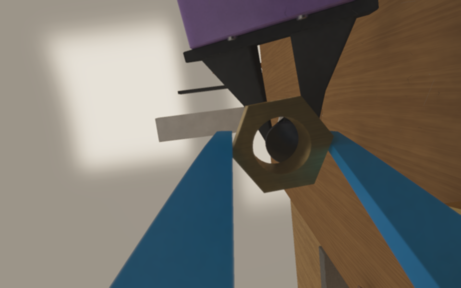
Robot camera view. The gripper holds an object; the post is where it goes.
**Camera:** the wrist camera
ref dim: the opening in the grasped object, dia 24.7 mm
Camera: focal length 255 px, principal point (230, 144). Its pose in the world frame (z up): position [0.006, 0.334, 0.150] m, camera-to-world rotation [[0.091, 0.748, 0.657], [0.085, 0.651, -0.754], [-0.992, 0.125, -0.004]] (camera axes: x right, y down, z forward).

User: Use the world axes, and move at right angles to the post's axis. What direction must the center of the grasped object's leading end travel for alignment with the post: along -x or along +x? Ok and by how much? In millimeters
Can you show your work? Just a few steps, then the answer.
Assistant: Move right ≈ 5.1 mm, along [-0.07, 0.39, -0.92]
Move toward the bottom of the picture ≈ 3.6 mm, along [0.88, 0.45, 0.12]
x: 5.1 × -0.07 + 3.6 × 0.88 = 2.8 mm
So: +x, 2.8 mm
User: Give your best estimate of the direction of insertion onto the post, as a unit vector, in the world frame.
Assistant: [0.46, -0.80, -0.38]
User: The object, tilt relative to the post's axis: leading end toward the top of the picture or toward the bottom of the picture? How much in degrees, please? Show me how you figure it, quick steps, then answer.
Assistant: Leading end at (273, 139)
20 mm back along its center line: (281, 145)
If it were straight, that would be at (265, 149)
The difference has a component of 4.1 px toward the top of the picture
At about 2.25 px/mm, that's 4.1 / 2.25 = 1.8 mm
Its rear end leans asin(1.8 / 20) = 5° that way, so its leading end points toward the bottom of the picture
So: down, 5 degrees
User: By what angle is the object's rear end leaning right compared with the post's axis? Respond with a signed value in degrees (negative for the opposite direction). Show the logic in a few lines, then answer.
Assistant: Leading end at (273, 139)
20 mm back along its center line: (281, 145)
If it were straight, that would be at (265, 149)
The difference has a component of 16.1 px right
At about 2.32 px/mm, that's 16.1 / 2.32 = 6.9 mm
Its rear end leans asin(6.9 / 20) = 20° that way, so its leading end points left
So: 20
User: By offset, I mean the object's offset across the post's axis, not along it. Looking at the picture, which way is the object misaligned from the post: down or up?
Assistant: Up
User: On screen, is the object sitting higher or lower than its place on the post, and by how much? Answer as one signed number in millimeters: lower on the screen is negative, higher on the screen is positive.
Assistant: +3.6 mm
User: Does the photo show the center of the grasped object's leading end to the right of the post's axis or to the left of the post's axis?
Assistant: left
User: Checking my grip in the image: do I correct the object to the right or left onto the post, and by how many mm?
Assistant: Right, 5.1 mm
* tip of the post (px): (286, 143)
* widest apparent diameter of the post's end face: 42 px
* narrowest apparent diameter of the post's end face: 39 px
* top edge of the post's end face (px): (287, 123)
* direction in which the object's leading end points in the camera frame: [0.00, -0.15, 0.99]
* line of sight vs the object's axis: 12 degrees
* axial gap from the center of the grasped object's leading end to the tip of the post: 8.0 mm
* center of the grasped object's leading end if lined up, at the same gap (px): (283, 147)
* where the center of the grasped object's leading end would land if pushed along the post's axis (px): (276, 136)
